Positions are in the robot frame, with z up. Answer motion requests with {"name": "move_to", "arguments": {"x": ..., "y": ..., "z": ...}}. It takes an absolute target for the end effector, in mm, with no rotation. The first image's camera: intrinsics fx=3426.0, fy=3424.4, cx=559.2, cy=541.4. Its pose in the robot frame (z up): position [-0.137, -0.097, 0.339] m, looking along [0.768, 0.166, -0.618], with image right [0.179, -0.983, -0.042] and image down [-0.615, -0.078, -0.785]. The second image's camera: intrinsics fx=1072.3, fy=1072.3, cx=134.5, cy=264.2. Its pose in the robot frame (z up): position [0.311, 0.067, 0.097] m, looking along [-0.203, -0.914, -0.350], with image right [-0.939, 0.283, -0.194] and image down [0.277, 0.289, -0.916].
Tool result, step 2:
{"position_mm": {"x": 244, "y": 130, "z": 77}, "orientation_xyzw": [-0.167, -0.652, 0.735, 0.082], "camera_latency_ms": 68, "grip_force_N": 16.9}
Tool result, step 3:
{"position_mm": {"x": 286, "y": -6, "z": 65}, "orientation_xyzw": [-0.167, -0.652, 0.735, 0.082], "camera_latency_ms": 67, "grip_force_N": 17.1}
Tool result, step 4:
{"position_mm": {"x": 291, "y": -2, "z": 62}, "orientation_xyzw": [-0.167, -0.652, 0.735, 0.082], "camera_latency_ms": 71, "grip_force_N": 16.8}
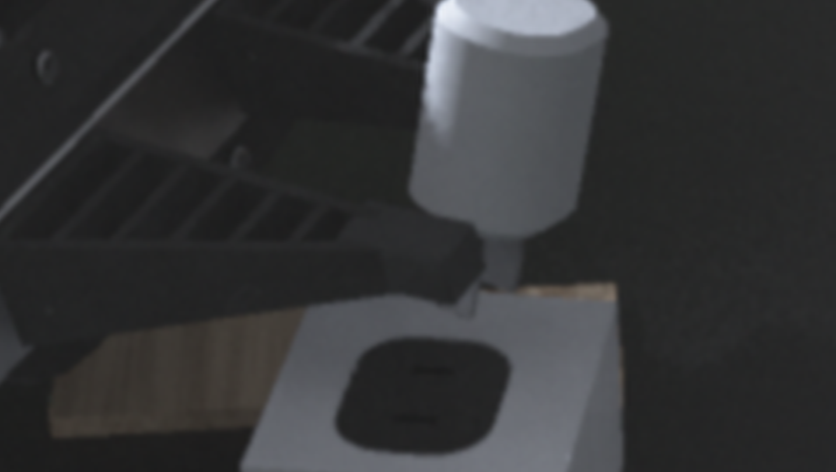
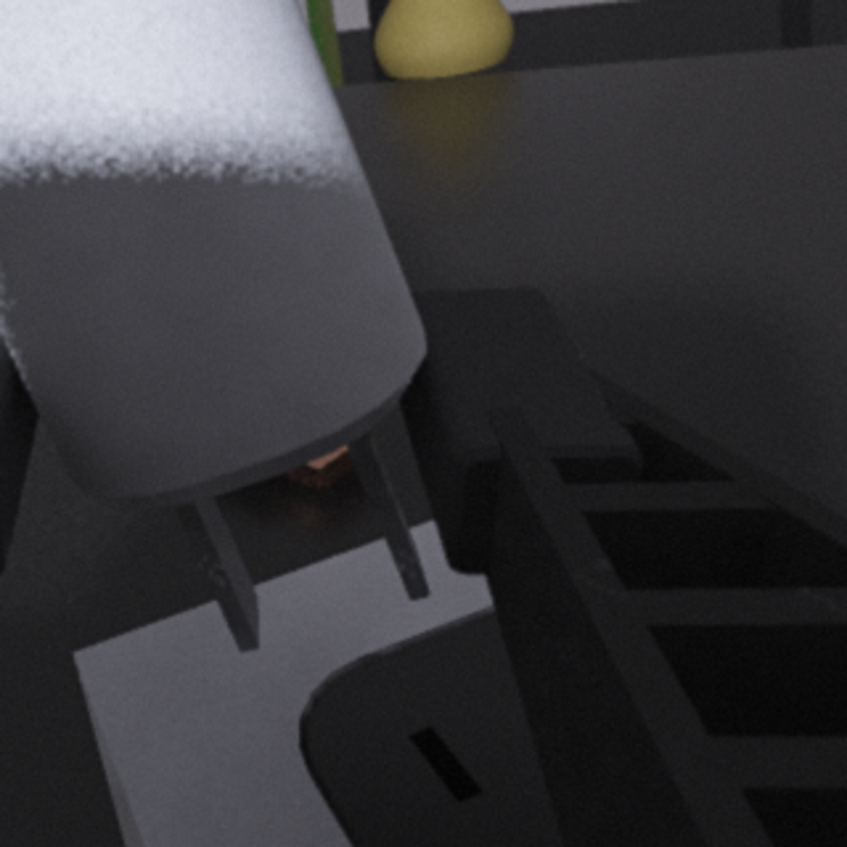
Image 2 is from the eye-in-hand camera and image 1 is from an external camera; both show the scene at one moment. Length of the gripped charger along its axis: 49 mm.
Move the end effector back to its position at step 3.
{"name": "move_to", "arguments": {"x": 286, "y": -6, "z": 65}}
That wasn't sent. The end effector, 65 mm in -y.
{"name": "move_to", "arguments": {"x": 291, "y": -67, "z": 62}}
